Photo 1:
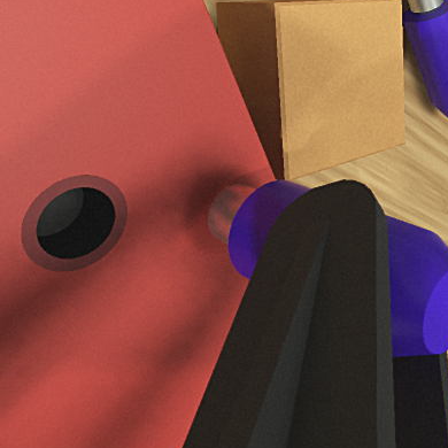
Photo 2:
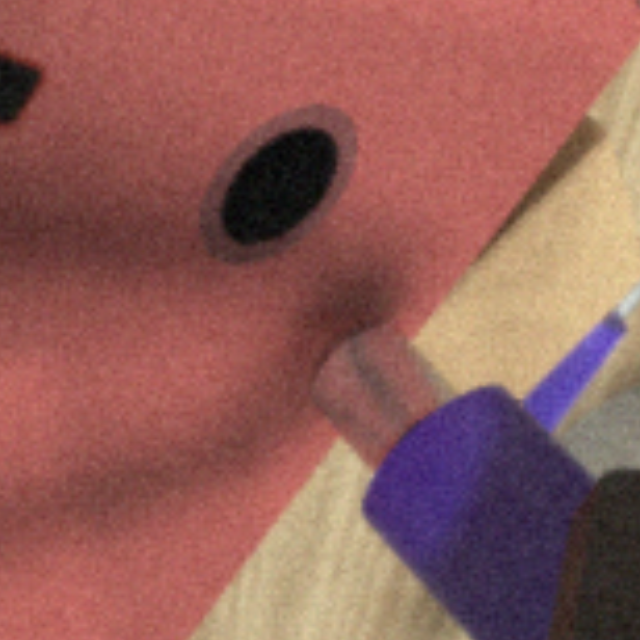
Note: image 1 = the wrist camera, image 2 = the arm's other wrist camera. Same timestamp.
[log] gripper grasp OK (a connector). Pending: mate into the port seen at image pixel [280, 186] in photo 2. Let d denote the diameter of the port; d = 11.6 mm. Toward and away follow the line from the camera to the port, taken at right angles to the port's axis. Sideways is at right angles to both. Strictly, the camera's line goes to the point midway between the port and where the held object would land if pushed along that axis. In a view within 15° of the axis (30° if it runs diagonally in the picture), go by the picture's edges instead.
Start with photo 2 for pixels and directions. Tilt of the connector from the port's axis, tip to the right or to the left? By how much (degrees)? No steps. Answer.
Right, 1.7°
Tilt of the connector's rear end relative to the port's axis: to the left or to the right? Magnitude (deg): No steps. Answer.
Left, 1.7°
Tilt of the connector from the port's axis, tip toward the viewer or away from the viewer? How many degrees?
Toward, 1.1°
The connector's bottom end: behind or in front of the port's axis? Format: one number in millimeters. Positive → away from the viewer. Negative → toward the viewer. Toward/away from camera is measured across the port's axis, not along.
25.9
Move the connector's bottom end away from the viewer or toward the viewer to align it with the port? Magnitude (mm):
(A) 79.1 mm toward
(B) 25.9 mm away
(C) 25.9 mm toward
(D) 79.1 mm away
C
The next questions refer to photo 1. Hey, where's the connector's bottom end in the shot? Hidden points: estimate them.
[229, 209]
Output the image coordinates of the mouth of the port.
[77, 222]
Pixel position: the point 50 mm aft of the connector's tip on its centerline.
[427, 299]
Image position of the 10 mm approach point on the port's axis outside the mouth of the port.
[102, 239]
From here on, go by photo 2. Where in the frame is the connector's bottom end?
[346, 356]
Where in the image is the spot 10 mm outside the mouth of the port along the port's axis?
[356, 263]
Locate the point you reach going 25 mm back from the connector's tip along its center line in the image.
[516, 540]
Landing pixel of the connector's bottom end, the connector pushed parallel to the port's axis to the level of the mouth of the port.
[338, 346]
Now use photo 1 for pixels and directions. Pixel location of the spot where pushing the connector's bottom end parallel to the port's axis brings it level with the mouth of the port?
[225, 208]
